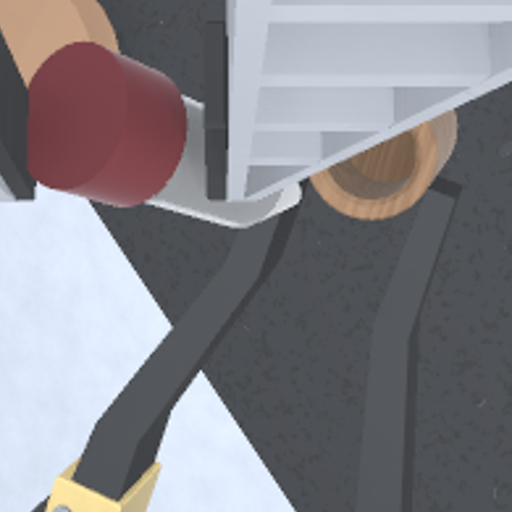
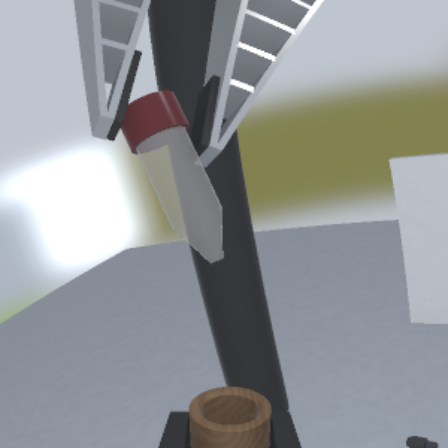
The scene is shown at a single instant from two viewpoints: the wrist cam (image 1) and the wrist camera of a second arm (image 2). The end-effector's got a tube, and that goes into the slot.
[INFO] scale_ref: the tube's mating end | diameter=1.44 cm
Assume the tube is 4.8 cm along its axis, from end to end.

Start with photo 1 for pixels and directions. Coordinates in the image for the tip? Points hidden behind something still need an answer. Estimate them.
(291, 195)
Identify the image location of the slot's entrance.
(369, 155)
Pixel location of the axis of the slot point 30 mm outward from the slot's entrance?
(337, 181)
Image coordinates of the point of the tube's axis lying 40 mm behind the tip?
(116, 132)
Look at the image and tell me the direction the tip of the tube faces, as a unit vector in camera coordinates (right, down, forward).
[0.58, 0.10, 0.81]
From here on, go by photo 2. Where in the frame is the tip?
(216, 260)
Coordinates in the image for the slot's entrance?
(230, 406)
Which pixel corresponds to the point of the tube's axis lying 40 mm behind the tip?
(156, 130)
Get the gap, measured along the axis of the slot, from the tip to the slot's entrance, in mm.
46.6 mm
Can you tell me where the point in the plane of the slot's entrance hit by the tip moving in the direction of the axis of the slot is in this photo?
(218, 407)
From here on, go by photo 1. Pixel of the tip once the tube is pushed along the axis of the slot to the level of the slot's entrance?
(350, 150)
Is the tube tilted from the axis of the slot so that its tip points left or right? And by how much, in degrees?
Right, 19°
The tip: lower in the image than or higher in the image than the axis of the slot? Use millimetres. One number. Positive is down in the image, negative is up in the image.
-0.7
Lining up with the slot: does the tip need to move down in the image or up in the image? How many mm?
Down, 0.7 mm
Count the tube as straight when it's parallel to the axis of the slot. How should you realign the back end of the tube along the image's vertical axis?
Tilt it down
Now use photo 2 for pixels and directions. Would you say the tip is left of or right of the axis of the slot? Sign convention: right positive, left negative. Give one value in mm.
-3.7
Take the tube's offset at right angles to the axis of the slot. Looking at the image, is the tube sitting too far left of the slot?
Yes
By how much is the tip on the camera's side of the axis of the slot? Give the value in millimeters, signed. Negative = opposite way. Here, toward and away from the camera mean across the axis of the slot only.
0.4
